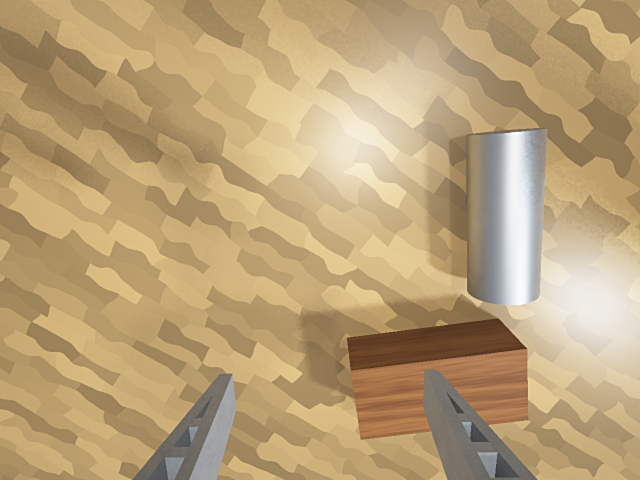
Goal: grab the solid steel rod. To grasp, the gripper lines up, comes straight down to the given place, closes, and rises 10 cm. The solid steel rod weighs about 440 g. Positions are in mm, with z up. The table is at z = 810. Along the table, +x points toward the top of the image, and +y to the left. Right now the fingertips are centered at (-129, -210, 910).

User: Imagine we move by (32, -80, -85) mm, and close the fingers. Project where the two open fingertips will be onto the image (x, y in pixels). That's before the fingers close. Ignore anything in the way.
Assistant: (446, 214) and (559, 212)

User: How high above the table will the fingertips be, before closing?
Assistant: 15 mm

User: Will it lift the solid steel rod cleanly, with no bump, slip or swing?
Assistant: Yes.

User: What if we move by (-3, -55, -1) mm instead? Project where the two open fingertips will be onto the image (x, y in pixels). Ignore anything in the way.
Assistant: (435, 398) and (622, 395)

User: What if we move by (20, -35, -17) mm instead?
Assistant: (360, 299) and (532, 295)

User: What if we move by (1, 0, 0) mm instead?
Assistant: (234, 390) and (423, 386)

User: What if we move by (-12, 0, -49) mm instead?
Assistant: (262, 340) and (391, 337)

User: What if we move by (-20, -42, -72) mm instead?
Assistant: (362, 332) and (474, 329)

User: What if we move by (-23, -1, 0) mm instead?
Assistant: (241, 461) and (420, 458)

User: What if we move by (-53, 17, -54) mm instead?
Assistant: (227, 421) and (345, 419)

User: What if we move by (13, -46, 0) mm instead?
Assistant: (408, 349) and (605, 345)
